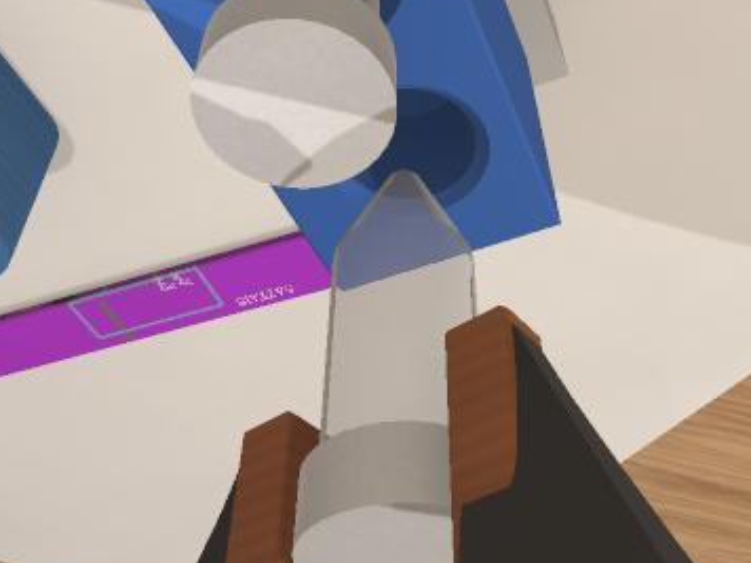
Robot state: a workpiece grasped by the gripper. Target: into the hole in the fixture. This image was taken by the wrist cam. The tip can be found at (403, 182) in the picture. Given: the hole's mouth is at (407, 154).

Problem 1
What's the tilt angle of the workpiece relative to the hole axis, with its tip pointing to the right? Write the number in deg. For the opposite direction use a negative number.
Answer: +1
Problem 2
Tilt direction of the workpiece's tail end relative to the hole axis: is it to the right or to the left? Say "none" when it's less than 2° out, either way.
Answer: none
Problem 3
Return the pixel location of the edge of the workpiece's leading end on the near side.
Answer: (403, 169)
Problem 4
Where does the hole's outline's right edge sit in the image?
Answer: (476, 152)
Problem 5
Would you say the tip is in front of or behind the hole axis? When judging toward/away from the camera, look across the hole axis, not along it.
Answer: In front
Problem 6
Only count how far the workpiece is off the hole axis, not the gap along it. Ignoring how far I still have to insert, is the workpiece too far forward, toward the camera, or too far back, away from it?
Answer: It's too far forward.
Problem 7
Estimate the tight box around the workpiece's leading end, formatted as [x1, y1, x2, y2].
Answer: [387, 169, 419, 194]
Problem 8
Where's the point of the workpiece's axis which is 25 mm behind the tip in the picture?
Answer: (403, 316)
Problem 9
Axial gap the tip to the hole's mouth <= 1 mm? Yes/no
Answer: No
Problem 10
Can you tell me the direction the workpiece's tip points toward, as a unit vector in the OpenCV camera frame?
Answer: [-0.03, -0.71, 0.70]
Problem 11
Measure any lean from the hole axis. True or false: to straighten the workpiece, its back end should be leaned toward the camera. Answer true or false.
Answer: true
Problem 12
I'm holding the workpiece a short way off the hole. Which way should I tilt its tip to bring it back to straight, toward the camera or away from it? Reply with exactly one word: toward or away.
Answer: away
